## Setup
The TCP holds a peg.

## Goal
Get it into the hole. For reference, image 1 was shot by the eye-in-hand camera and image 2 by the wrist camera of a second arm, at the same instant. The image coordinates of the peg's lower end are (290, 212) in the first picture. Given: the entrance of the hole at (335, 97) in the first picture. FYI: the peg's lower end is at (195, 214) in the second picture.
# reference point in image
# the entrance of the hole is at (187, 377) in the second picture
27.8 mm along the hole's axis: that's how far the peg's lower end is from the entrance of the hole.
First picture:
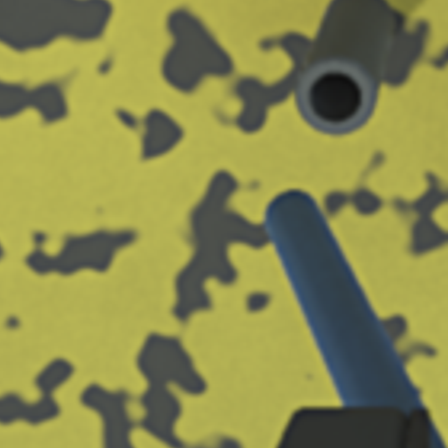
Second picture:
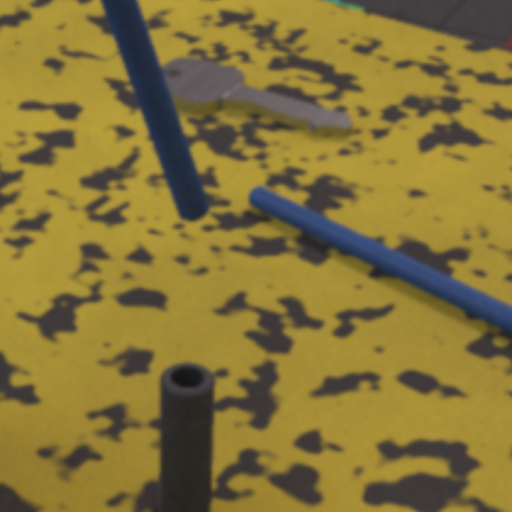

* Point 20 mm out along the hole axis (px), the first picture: (310, 175)
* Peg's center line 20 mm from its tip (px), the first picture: (342, 321)
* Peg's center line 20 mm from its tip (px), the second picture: (152, 95)
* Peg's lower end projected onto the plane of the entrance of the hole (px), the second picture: (192, 376)
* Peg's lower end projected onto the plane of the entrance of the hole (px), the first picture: (328, 97)

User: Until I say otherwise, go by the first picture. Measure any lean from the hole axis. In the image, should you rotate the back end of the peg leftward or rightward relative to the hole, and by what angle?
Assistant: Leftward, 17°

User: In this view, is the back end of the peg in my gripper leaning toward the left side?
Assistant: No

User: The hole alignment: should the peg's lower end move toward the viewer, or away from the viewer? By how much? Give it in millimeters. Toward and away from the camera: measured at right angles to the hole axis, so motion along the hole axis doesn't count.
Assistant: 0.2 mm toward

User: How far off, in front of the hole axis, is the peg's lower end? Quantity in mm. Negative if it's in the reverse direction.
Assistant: -0.2

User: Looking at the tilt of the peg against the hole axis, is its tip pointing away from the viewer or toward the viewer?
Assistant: Away
